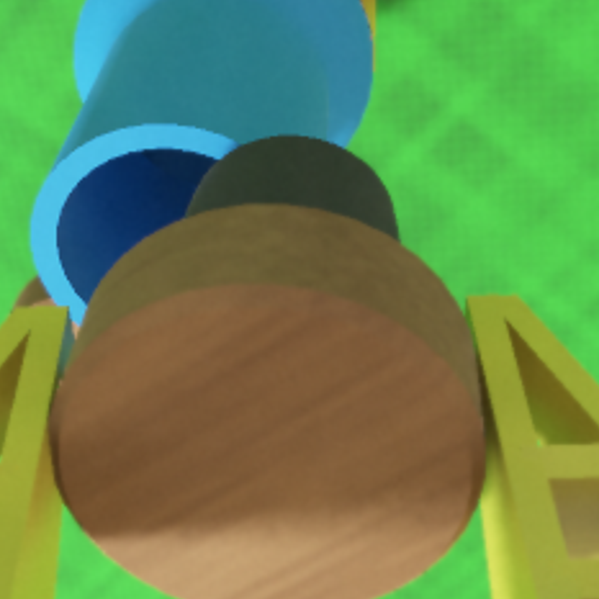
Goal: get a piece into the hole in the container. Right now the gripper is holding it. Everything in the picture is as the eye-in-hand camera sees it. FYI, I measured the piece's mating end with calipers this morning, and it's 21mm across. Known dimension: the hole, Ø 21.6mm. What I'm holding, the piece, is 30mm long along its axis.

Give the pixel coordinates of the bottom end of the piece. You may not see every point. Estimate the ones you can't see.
(293, 226)
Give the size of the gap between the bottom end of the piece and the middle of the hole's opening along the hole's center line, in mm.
1 mm
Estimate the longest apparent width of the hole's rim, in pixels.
235 px
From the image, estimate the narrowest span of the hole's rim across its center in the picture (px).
193 px
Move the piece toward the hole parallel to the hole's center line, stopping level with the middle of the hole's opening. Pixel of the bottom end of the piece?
(294, 217)
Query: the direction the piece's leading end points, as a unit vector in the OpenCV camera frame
[0.04, -0.47, 0.88]
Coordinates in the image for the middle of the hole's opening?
(173, 250)
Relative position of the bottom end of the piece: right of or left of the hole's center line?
right
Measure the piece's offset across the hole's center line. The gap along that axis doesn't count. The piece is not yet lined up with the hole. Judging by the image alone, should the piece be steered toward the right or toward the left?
Toward the left
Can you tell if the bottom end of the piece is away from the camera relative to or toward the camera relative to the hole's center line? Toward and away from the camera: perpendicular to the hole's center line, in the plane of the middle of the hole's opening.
toward
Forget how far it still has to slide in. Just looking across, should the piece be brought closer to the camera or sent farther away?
farther away
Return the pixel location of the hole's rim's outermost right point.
(287, 273)
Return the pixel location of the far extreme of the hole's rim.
(157, 341)
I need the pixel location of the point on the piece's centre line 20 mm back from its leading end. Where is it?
(276, 372)
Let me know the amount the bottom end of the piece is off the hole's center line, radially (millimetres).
12 mm
